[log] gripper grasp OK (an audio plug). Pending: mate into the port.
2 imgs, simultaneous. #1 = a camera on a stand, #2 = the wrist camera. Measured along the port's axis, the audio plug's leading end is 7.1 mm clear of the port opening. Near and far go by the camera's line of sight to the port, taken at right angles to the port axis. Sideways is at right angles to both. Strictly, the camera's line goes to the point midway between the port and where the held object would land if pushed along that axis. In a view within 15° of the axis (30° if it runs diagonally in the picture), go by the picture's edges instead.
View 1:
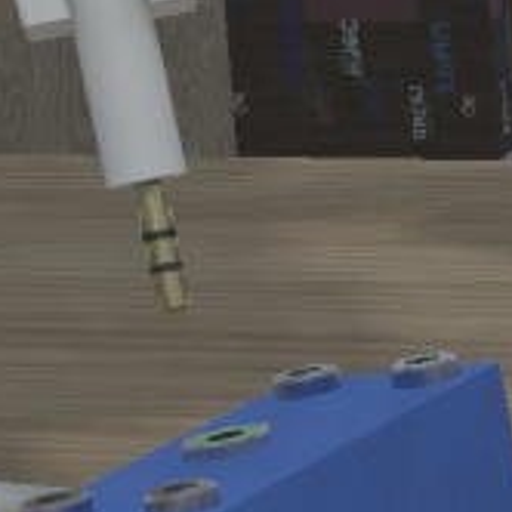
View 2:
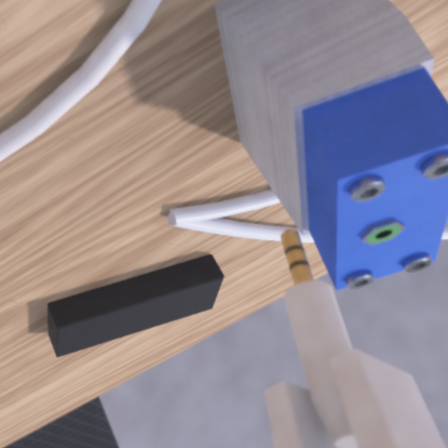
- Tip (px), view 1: [176, 312]
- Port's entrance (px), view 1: [225, 436]
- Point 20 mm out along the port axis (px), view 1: [180, 237]
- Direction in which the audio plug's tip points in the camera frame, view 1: [0.21, 0.98, 0.04]
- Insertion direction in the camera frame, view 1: [0.18, 0.95, 0.24]
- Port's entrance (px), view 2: [383, 234]
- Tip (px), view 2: [288, 233]
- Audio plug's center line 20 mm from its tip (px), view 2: [316, 322]
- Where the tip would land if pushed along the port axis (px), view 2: [275, 203]
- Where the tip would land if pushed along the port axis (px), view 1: [190, 377]

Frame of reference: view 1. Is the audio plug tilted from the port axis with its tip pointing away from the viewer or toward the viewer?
Toward

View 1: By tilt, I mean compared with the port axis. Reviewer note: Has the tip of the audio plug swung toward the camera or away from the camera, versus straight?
The tip has swung 12° toward the camera.

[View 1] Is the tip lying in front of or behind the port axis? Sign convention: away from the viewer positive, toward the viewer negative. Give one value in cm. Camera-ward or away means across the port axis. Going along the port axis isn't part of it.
3.76

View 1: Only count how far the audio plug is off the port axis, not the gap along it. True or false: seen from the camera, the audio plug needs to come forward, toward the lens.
True
